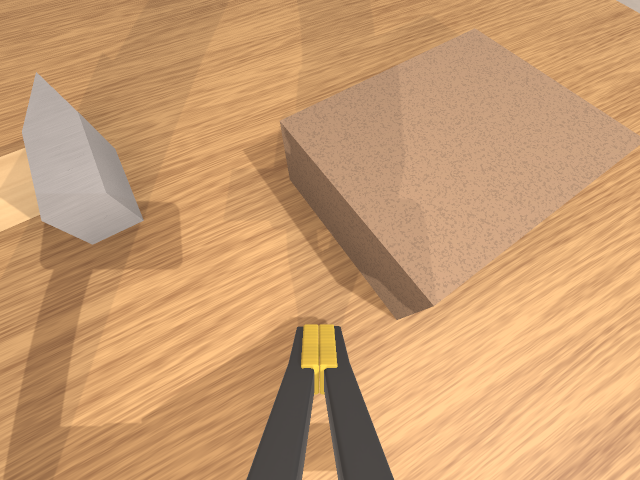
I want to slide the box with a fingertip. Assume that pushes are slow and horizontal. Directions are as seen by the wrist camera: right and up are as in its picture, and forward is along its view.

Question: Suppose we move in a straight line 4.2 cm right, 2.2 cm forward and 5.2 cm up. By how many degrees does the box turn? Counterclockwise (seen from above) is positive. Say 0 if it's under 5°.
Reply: 0

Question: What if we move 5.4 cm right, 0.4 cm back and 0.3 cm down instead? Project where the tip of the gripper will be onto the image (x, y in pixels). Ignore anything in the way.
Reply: [432, 346]
